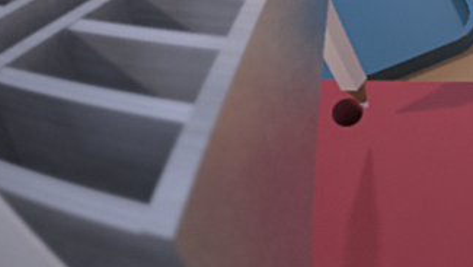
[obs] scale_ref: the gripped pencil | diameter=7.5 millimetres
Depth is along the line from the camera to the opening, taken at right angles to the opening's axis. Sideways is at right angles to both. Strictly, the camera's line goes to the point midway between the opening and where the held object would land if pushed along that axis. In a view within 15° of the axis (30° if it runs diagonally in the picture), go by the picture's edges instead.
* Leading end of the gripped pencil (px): (365, 106)
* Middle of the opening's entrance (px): (347, 112)
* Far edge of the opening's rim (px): (341, 99)
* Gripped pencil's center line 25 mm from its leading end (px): (336, 48)
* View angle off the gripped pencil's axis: 34°
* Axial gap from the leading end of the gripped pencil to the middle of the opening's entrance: 6.4 mm
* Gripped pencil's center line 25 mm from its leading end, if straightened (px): (341, 51)
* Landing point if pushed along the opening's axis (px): (371, 118)
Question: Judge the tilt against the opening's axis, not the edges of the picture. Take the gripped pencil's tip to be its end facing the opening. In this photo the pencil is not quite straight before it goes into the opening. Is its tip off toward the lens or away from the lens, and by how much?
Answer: Toward the lens, 3°
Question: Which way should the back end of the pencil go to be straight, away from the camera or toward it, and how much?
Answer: Toward the camera, 3 degrees.
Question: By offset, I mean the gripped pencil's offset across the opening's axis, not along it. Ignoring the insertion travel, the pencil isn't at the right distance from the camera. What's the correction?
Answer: Move it farther from the camera.
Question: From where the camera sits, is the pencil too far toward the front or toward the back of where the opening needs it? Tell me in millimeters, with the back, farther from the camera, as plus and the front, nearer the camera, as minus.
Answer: -4.5 mm
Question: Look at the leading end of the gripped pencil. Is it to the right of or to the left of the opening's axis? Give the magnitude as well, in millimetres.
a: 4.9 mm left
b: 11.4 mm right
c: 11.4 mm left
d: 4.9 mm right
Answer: d
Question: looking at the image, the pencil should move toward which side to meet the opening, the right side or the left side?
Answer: the left side
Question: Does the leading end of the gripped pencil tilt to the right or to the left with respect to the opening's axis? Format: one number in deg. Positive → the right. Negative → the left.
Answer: 2
